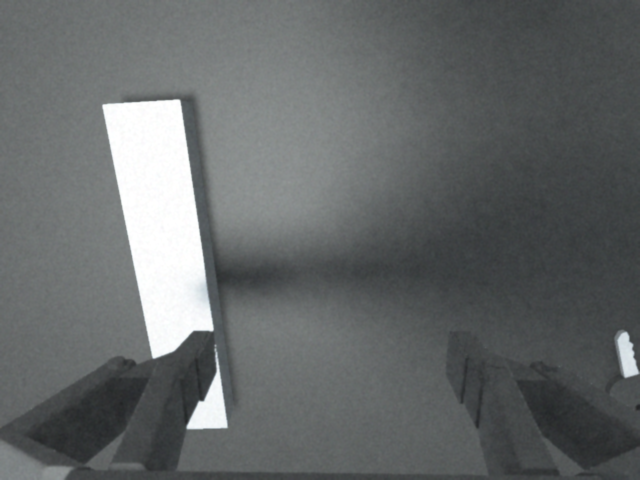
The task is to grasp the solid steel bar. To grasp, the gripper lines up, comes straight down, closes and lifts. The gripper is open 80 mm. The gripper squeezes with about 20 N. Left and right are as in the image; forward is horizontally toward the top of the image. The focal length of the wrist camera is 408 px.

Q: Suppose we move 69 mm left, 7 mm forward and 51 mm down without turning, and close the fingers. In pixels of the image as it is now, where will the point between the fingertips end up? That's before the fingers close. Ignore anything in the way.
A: (182, 276)

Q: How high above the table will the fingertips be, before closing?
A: 6 mm

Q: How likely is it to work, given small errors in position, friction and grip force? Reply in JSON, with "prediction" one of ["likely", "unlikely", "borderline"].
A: {"prediction": "likely"}
